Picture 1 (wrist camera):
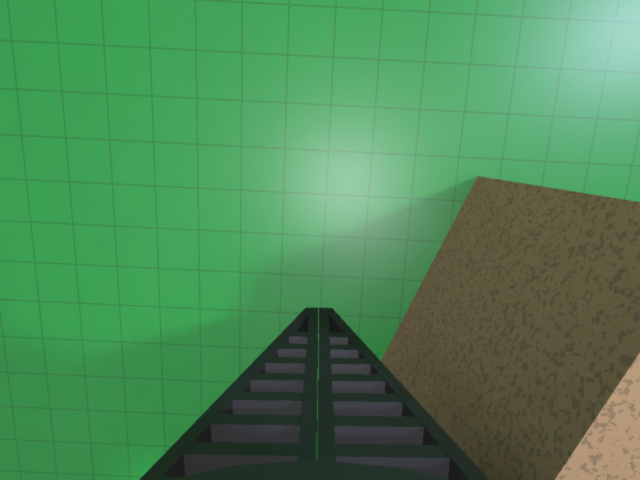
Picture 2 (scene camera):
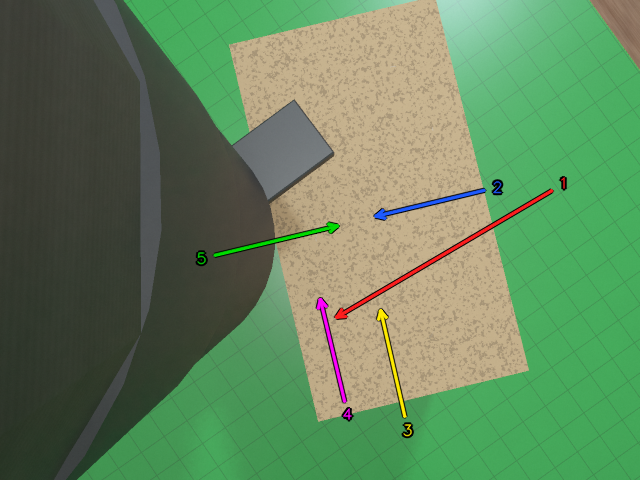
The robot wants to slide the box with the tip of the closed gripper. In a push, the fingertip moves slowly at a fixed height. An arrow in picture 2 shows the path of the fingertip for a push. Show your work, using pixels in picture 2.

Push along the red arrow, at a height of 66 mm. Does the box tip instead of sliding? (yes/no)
Center of mass: (365, 216)
Path: (551, 190) to (336, 317)
The push is 66 mm up, and the edge of the base is 39 mm past the center of mass.
Tipping takes table friction over about 0.6, and most tables have less.
Answer: no
